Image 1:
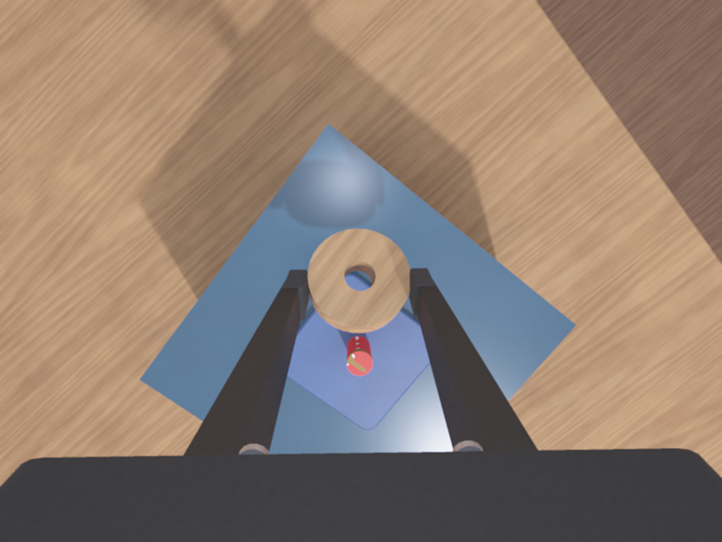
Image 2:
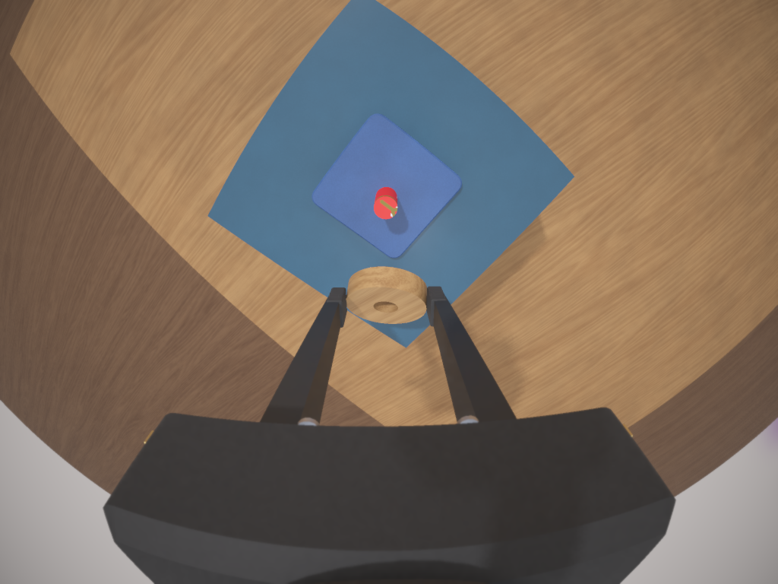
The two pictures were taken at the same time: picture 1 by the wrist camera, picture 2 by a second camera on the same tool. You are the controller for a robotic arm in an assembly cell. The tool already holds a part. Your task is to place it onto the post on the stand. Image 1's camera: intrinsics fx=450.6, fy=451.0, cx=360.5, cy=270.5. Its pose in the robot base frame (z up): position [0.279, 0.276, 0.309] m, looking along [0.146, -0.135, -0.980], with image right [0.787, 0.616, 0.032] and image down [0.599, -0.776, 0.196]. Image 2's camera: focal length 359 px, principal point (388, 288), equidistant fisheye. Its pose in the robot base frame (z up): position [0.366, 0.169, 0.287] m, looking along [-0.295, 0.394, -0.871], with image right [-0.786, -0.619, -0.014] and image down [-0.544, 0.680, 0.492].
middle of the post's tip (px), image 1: (359, 363)
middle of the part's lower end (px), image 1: (357, 284)
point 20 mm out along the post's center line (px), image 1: (361, 382)
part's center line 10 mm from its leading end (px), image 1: (359, 277)
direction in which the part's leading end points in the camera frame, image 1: [-0.10, 0.34, 0.93]
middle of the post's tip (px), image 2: (385, 207)
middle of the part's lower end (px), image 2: (387, 287)
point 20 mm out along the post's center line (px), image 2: (384, 220)
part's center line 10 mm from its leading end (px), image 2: (386, 304)
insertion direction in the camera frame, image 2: [0.01, -0.49, 0.87]
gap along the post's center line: 11.0 mm
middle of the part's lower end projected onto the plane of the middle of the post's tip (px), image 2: (388, 278)
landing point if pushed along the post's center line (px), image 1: (356, 279)
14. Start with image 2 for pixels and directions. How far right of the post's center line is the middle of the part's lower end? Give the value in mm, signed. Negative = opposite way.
3.0
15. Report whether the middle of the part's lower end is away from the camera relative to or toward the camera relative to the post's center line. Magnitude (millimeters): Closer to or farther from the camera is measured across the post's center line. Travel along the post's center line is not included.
away, 40.5 mm
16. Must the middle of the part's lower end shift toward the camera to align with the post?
yes
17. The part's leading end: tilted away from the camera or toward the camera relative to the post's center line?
toward
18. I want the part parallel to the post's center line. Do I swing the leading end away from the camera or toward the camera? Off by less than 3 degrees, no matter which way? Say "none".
away
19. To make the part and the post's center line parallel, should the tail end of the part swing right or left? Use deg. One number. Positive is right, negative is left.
3
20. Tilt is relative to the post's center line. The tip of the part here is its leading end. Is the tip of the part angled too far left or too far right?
Too far right
